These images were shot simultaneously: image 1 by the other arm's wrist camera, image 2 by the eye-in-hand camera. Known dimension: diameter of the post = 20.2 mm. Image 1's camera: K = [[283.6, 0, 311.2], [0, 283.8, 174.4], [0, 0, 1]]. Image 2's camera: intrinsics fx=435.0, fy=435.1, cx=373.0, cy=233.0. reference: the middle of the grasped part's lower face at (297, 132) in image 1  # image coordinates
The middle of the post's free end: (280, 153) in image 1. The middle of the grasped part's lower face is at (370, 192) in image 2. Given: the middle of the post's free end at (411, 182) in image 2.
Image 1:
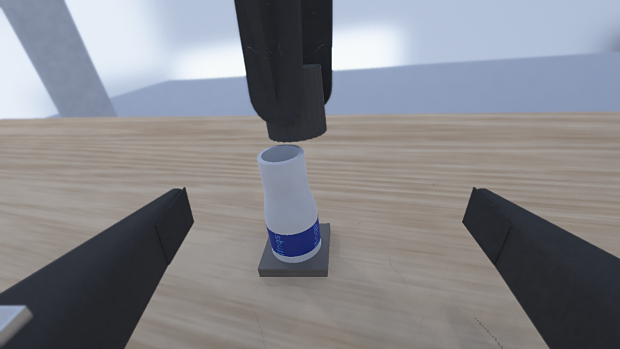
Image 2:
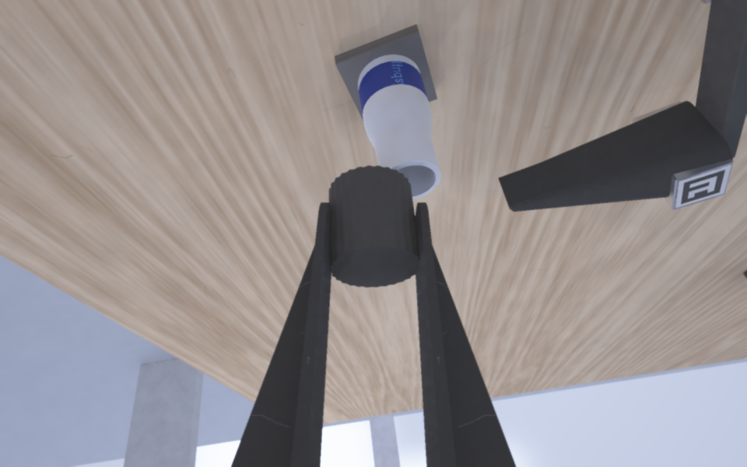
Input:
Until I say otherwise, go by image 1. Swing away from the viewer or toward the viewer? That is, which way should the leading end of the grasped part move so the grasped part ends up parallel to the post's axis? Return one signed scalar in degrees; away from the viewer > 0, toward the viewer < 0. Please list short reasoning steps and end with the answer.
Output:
Leading end at (297, 132)
10 mm back along its center line: (294, 110)
If it were straight, that would be at (294, 111)
The difference has a component of 0.4 px away from the viewer
At about 0.64 px/mm, that's 0.4 / 0.64 = 0.6 mm
Its back end leans asin(0.6 / 10) = 3° that way, so its leading end points toward the viewer
Answer: +3

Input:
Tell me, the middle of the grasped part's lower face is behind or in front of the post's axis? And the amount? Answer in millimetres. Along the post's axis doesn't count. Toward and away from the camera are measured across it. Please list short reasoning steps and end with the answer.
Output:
Image 1: leading end at (297, 132), post at (280, 153)
Image 2: leading end at (370, 192), post at (411, 182)
Let g be the gap along the axis, d the offset away from image 1's camera, and s the offset to the right in image 1
s ≈ 9.1 mm
In image 1 it looks 7.9 mm out along the axis: 0.92 g + 0.4 d - 0.02 s = 7.9
In image 2 it looks -13.8 mm across the axis (right is positive): -0.94 d - 0.34 s = -13.8
Solving: g = 3.8 mm, d = 11.4 mm
Answer: 11.4 mm behind

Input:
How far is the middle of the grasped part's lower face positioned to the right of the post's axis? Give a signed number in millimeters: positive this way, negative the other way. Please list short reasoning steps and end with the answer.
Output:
Leading end at (297, 132), post at (280, 153)
Gap along the axis ≈ 3.9 mm
Pushed straight on, it lands at (298, 140)
Its miss has a component of 20.4 px to the right
Scale that way ≈ 2.25 px/mm
Offset = 20.4 / 2.25 = 9.1 mm
Answer: +9.1

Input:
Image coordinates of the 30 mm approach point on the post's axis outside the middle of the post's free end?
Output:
(267, 81)

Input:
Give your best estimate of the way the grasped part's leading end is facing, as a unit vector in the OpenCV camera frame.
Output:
[0.12, 0.90, 0.42]

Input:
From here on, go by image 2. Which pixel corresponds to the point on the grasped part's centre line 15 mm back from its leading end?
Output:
(373, 231)

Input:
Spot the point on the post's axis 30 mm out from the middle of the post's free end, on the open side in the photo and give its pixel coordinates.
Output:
(428, 259)

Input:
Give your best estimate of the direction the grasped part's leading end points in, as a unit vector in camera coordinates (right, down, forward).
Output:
[-0.06, -0.85, 0.51]

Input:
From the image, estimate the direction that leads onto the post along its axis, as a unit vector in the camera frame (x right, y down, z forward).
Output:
[-0.12, -0.83, 0.54]

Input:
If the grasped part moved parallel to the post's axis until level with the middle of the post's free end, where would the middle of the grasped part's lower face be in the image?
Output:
(368, 182)
